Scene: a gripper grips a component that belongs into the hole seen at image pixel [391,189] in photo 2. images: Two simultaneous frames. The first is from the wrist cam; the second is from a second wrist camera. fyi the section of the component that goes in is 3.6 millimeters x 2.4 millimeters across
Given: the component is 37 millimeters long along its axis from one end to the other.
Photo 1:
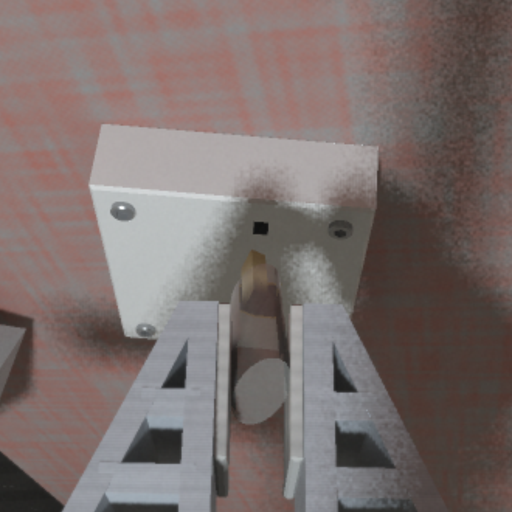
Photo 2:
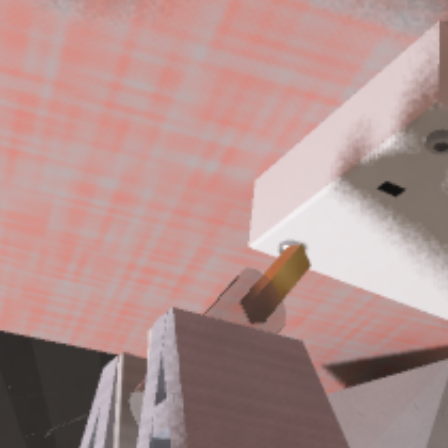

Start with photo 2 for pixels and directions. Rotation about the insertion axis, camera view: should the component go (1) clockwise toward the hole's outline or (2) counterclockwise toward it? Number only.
2

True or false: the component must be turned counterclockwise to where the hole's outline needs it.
True

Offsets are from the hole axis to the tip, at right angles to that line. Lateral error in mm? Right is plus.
-12.8 mm

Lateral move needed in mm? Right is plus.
12.8 mm

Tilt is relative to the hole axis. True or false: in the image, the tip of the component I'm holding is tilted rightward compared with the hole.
True

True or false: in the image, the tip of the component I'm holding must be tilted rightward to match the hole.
False

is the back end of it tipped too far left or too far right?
left

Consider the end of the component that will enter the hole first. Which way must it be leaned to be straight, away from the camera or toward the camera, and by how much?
Toward the camera, 25°

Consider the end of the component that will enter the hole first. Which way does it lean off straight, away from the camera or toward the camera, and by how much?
Away from the camera, 25°

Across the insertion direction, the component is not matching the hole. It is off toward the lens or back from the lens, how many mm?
Toward the lens, 8.8 mm.

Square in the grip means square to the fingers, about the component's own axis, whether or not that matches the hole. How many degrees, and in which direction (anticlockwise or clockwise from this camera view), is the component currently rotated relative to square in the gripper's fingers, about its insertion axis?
25°, clockwise
